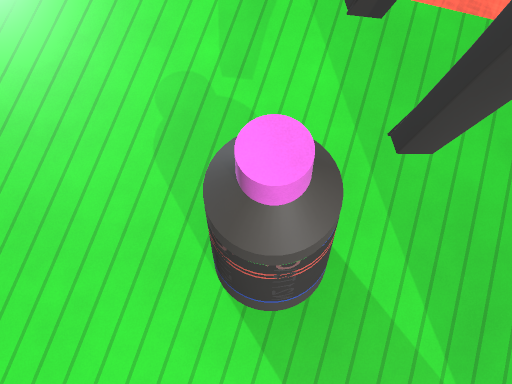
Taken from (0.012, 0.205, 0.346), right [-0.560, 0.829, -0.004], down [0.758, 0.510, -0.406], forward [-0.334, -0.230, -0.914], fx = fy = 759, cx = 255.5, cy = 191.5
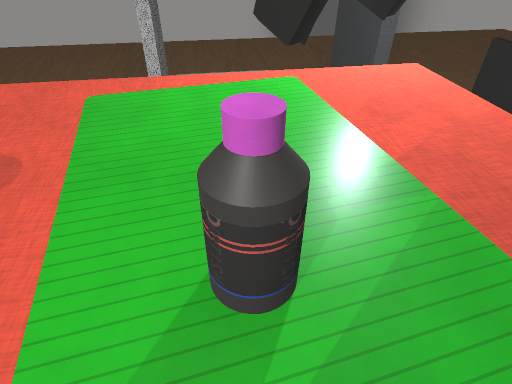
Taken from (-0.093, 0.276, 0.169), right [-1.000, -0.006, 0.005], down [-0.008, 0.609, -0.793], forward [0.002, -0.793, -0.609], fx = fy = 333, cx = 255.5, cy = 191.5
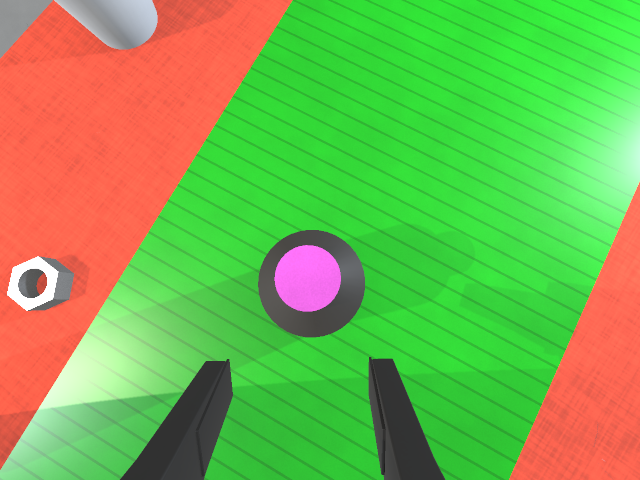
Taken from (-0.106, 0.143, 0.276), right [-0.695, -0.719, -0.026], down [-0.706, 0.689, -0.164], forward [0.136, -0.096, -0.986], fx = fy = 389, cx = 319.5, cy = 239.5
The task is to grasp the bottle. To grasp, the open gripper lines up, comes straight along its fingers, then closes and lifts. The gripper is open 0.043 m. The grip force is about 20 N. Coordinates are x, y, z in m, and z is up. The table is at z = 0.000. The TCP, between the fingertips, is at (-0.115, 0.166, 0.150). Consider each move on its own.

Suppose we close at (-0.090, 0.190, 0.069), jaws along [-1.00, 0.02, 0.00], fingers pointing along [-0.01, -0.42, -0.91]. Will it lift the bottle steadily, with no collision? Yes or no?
No

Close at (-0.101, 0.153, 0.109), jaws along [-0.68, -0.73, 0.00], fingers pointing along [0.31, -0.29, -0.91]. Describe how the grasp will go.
It slips out as the fingers close.

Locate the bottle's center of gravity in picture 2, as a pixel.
(253, 219)

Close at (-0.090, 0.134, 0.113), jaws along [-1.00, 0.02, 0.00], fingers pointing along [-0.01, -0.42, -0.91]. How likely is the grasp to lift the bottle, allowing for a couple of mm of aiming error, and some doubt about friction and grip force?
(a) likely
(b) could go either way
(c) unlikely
a

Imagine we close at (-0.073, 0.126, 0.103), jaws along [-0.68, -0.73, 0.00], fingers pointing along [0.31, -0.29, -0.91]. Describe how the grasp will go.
It slips out as the fingers close.

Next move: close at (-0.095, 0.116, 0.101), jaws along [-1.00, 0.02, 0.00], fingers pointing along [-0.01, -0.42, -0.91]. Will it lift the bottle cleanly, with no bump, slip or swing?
No

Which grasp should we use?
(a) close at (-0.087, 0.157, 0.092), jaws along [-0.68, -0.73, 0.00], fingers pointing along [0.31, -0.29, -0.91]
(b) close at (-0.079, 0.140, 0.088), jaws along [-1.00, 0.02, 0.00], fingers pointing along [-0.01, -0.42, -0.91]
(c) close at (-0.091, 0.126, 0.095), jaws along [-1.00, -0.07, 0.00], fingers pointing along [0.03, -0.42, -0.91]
(c)

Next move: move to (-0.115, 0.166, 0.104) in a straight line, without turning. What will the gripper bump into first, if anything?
Nothing

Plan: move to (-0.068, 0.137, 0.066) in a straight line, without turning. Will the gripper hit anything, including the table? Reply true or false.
true
